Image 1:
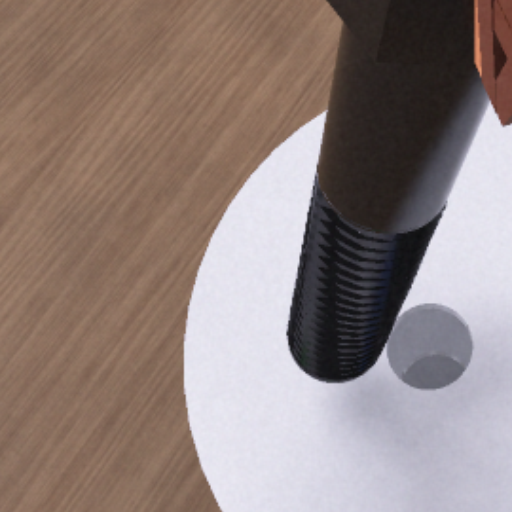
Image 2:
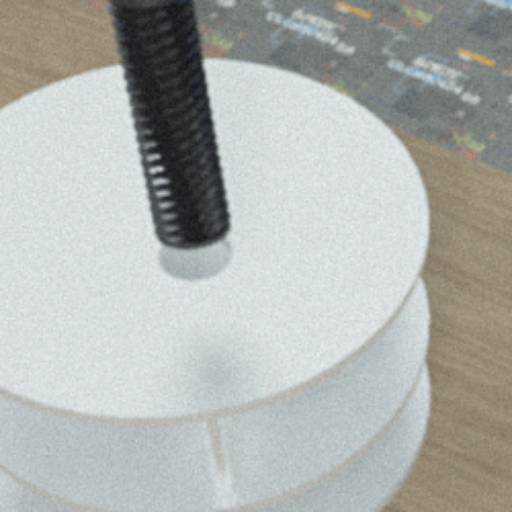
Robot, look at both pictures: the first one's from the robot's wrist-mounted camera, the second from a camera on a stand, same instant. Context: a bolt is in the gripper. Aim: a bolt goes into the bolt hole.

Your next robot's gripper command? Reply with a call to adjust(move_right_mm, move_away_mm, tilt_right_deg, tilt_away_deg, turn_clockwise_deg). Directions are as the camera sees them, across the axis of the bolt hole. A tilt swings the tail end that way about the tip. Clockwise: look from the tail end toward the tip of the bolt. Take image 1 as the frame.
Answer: adjust(18.8, -0.5, -15, 0, 0)
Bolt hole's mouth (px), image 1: [429, 345]
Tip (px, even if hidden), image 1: [335, 337]
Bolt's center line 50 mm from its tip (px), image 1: [371, 218]
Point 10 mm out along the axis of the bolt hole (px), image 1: [427, 332]
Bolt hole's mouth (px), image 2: [195, 254]
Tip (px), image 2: [194, 232]
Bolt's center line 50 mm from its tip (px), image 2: [159, 44]
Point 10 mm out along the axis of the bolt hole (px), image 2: [190, 227]
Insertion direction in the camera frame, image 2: [-0.05, 0.63, 0.78]
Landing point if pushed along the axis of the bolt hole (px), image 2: [205, 303]
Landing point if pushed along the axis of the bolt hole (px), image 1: [351, 370]
